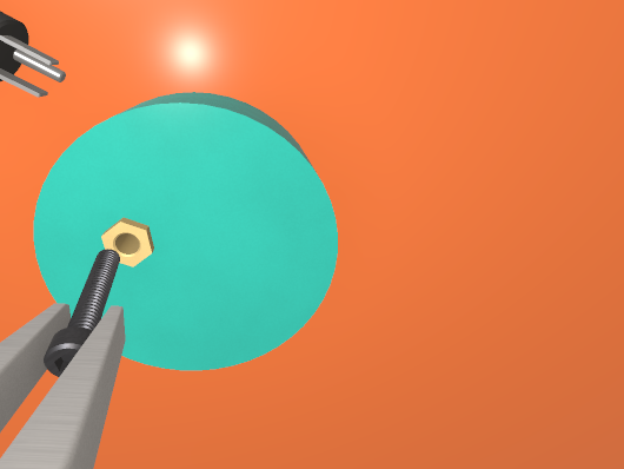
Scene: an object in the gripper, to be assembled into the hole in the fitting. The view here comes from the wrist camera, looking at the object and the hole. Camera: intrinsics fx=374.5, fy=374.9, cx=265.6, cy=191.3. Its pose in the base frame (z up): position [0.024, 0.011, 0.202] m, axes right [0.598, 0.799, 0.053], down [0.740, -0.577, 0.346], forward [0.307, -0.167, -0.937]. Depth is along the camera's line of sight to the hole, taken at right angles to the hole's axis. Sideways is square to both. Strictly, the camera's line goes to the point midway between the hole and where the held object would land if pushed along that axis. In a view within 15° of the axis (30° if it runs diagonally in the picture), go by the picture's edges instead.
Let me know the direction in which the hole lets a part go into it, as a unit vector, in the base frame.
[0.00, 0.00, -1.00]

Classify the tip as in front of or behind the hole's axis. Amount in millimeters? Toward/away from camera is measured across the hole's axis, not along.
4.0 mm behind

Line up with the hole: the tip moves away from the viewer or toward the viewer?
Toward

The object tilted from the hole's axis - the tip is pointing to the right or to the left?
Left

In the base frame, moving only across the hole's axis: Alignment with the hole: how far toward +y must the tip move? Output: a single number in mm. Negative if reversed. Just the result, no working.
4.7

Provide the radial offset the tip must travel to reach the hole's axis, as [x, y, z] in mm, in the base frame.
[1.6, 4.7, 0.0]
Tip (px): [108, 257]
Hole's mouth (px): [126, 244]
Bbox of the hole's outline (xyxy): [114, 234, 139, 255]
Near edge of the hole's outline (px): [132, 236]
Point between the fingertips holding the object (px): [92, 319]
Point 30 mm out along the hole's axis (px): [97, 293]
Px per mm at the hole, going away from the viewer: 2.4
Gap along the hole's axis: 6.3 mm
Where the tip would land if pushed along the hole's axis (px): [114, 248]
